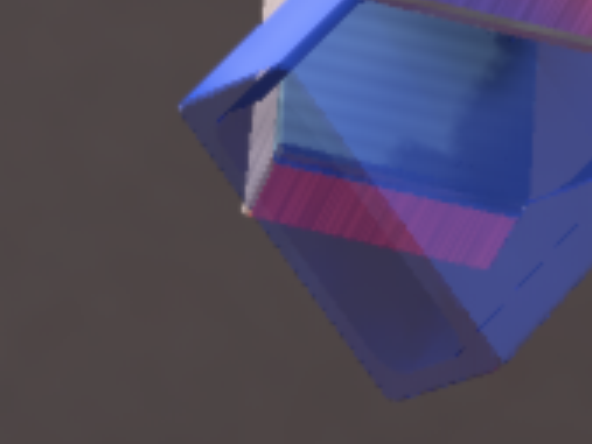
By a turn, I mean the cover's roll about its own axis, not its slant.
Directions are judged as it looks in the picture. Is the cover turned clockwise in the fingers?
yes
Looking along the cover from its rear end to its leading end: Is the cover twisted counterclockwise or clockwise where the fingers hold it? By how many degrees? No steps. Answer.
26.3 degrees counterclockwise
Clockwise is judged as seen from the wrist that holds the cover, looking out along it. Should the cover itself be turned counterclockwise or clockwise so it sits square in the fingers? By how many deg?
26.3 degrees clockwise
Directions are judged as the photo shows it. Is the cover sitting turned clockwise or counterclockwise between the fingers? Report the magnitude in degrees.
26.3 degrees clockwise
